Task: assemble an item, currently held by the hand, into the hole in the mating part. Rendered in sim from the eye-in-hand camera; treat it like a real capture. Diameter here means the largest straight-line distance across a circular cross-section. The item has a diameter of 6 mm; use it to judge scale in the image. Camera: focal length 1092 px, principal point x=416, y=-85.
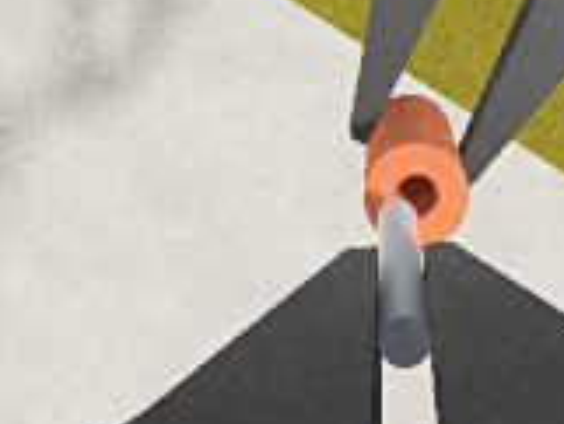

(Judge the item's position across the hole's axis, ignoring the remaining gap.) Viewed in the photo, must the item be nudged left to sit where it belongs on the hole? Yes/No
No
